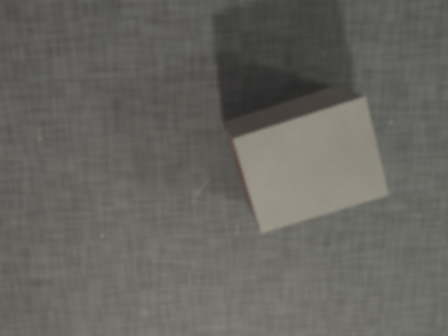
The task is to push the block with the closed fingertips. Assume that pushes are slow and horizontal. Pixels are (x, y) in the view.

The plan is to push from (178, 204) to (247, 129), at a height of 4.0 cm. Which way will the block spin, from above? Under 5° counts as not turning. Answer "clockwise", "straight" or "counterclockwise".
clockwise
